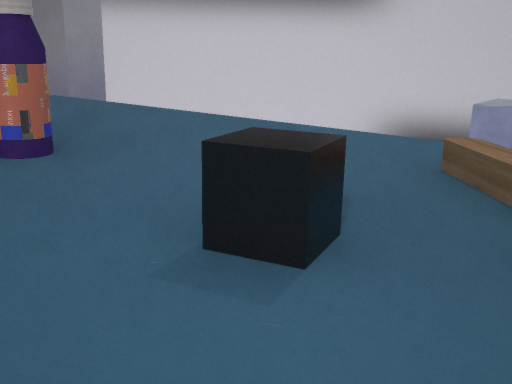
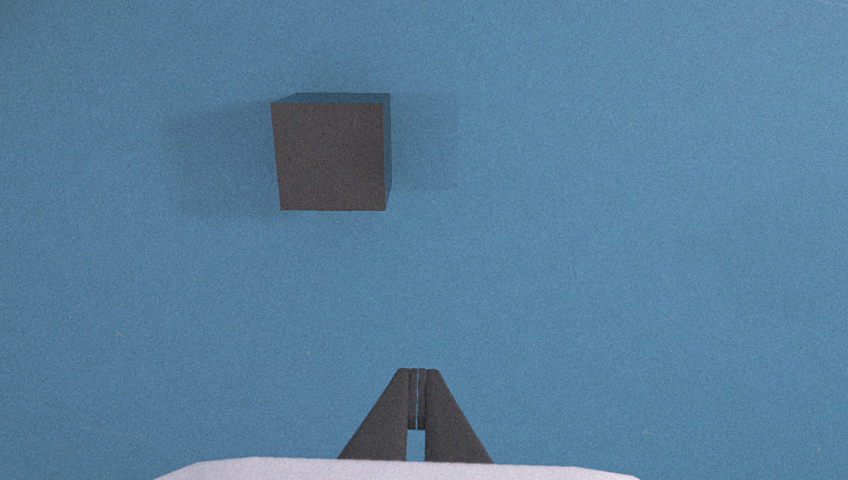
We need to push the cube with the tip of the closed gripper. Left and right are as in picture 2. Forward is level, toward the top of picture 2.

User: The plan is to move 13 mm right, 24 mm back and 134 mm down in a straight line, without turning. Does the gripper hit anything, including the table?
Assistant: No.
